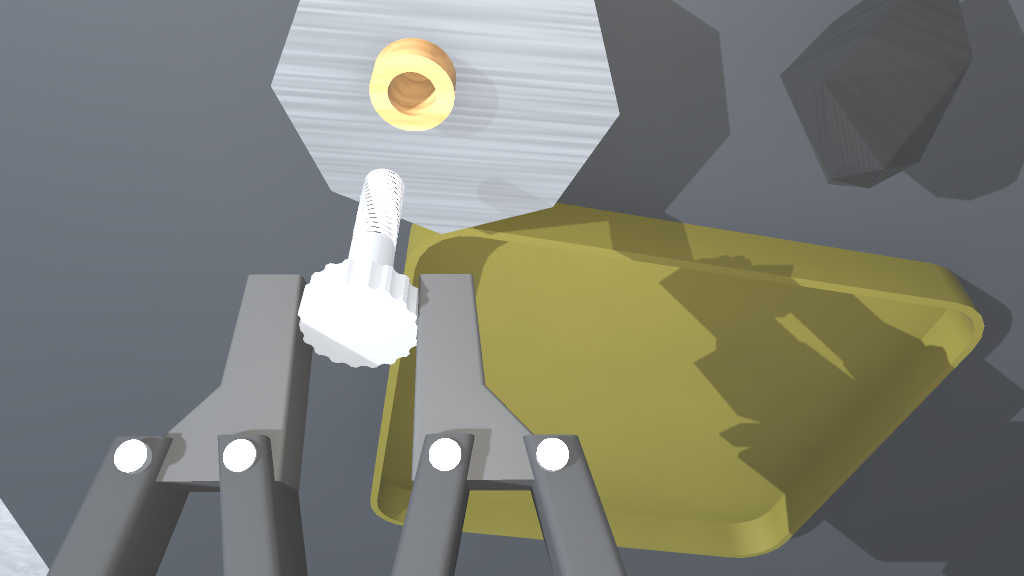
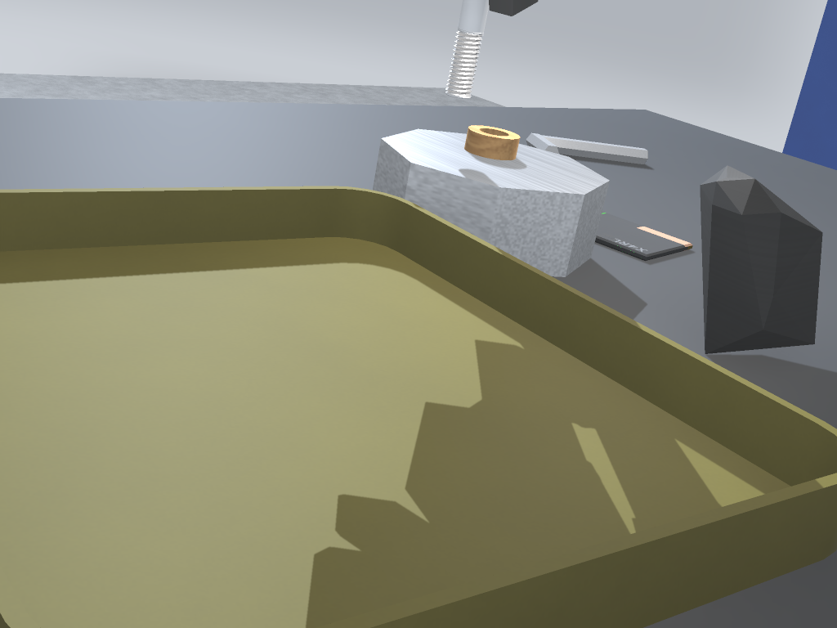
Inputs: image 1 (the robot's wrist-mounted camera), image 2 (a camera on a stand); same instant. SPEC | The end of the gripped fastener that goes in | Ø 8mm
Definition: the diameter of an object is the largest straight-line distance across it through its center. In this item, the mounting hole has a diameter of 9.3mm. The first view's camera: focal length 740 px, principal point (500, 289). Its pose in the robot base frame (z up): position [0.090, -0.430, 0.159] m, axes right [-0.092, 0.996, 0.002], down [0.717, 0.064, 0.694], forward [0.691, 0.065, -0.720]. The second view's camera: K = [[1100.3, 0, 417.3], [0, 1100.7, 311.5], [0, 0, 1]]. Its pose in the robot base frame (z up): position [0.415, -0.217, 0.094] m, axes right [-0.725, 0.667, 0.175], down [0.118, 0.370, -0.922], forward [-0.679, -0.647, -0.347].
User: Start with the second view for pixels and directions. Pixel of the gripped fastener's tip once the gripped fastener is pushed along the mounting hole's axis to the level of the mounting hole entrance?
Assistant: (451, 128)
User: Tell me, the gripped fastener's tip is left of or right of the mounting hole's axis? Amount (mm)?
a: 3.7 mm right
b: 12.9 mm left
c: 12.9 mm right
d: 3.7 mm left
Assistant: b
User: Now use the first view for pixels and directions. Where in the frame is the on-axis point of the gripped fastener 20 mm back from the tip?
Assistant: (372, 252)
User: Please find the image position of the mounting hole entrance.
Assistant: (412, 94)
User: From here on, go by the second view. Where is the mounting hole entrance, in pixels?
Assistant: (494, 132)
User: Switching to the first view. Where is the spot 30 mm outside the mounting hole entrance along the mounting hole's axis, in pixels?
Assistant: (396, 188)
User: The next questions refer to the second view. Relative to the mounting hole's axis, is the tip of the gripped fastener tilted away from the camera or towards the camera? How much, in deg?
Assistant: 0°
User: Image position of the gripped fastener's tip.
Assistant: (457, 96)
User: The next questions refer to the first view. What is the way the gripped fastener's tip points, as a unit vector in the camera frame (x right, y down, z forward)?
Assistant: [-0.01, -0.70, 0.72]
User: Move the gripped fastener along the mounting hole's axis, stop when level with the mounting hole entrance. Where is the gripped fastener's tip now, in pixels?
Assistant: (389, 155)
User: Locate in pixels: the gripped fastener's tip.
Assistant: (384, 184)
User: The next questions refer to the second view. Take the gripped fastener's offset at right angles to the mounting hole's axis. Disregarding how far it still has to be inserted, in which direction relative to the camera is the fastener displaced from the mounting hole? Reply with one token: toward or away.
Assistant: toward
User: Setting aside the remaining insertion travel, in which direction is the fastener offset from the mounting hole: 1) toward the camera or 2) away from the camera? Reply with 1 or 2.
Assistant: 1
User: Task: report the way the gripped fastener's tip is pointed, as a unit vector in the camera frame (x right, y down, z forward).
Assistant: [-0.18, 0.92, 0.35]
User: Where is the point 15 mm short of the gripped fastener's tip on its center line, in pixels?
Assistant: (467, 45)
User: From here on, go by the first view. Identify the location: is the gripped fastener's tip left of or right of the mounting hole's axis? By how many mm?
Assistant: 2.2 mm left
